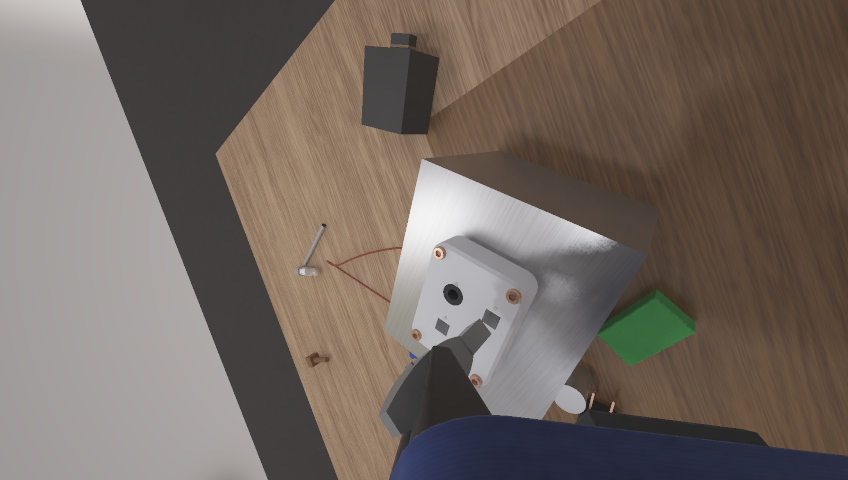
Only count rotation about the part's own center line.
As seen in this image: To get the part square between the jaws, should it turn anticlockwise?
Yes
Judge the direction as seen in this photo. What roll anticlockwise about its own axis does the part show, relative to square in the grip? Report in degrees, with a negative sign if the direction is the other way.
-22.4
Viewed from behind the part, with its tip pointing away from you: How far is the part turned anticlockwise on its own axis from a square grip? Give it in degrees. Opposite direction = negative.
-22.4
